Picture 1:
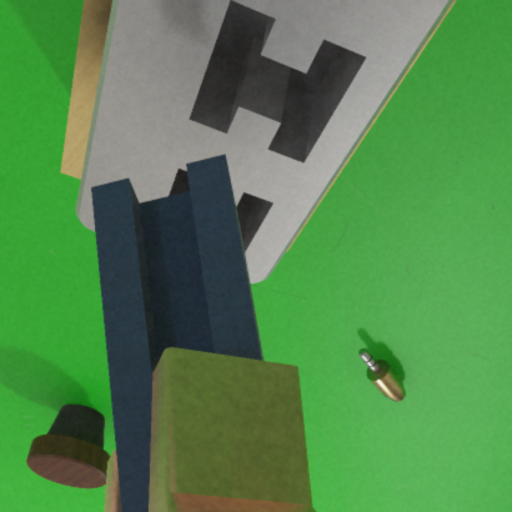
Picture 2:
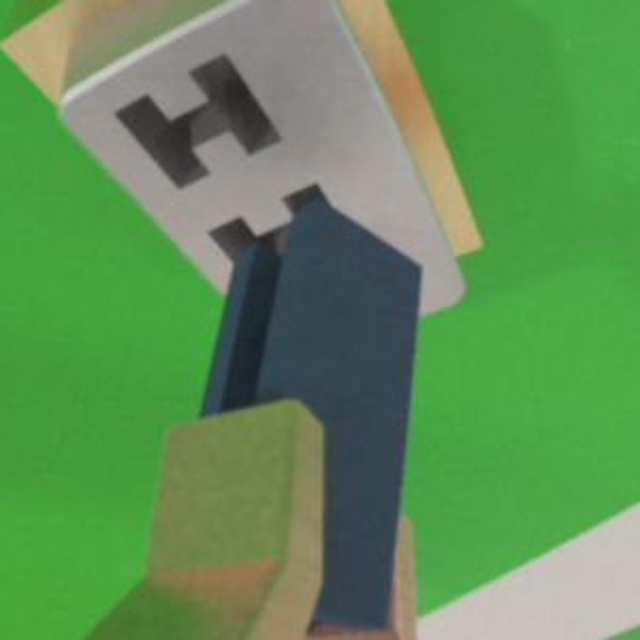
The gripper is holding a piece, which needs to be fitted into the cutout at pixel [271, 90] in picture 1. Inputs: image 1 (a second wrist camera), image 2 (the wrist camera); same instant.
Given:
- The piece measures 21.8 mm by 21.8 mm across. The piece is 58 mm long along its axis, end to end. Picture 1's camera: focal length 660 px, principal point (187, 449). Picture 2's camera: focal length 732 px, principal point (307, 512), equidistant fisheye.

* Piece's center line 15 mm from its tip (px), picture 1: (182, 289)
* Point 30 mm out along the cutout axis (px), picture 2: (310, 364)
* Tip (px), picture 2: (327, 260)
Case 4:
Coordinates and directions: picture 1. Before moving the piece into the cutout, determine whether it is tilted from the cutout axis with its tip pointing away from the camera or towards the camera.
Towards
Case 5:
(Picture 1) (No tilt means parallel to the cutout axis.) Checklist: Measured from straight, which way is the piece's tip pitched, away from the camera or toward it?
The tip is pitched 3° toward the camera.
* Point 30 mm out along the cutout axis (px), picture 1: (245, 226)
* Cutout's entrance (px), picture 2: (287, 243)
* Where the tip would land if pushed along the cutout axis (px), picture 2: (307, 180)
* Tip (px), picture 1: (172, 213)
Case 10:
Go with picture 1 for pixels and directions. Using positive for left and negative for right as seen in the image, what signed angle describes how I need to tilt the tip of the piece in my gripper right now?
-18°
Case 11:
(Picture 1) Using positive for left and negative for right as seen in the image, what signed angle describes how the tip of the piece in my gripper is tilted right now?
18°
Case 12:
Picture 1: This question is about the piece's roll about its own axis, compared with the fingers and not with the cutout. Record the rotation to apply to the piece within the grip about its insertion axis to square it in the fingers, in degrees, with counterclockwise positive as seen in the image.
-27°
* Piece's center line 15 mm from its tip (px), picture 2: (314, 337)
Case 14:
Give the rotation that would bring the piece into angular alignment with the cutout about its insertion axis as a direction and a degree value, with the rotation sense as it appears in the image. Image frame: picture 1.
clockwise 27 deg
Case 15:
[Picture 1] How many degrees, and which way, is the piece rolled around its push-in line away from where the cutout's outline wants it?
27° counterclockwise.
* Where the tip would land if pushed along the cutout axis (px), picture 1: (193, 127)
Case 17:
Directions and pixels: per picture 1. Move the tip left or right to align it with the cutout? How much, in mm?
Right, 12.0 mm
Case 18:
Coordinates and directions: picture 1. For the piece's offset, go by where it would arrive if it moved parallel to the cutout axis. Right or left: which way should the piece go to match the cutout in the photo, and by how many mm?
Right, 12.0 mm
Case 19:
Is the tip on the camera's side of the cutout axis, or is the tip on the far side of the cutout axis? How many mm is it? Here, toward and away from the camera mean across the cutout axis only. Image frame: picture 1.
Far side, 11.1 mm
